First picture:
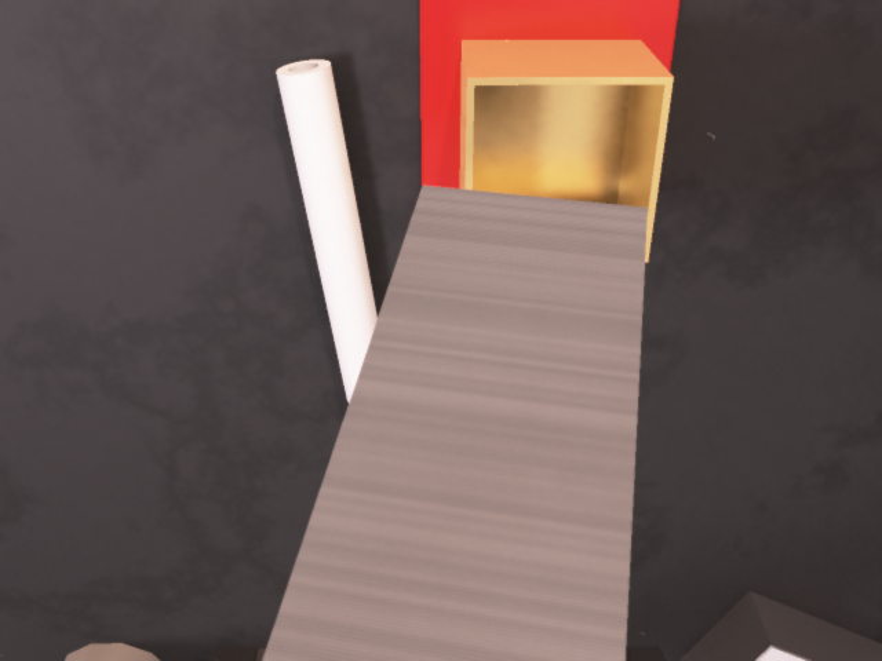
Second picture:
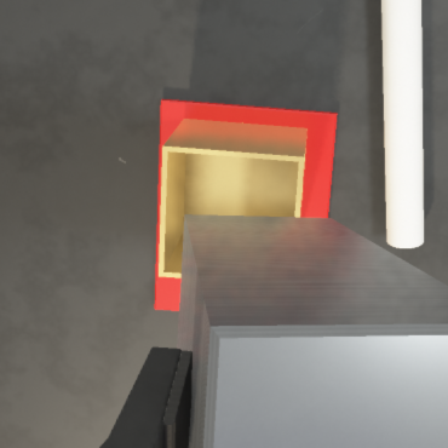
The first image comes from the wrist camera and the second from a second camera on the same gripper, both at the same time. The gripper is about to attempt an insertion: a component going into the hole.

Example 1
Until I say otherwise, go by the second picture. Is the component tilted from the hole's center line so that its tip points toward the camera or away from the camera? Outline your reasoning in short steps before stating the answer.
Tip at (254, 289)
50 mm back along its center line: (283, 342)
If it were straight, that would be at (231, 400)
The difference has a component of 61.6 px toward the camera
At about 4.13 px/mm, that's 61.6 / 4.13 = 14.9 mm
Its back end leans asin(14.9 / 50) = 17° that way, so its tip points away from the camera
=> Away

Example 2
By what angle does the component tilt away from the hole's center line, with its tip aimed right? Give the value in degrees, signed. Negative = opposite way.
-8
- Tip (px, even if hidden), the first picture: (528, 274)
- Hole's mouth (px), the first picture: (562, 175)
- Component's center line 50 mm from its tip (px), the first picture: (490, 479)
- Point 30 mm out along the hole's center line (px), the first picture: (580, 224)
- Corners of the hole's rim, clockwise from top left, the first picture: (474, 85), (665, 84), (642, 255), (470, 256)
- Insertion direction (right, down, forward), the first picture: [-0.01, -0.52, 0.86]
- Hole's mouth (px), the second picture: (230, 217)
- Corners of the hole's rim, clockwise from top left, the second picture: (167, 151), (298, 161), (289, 281), (163, 272)
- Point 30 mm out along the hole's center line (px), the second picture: (217, 254)
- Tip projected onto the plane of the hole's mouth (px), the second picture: (269, 218)
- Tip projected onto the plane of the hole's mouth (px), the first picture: (507, 179)

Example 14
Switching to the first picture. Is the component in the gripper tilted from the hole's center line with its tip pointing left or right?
Right
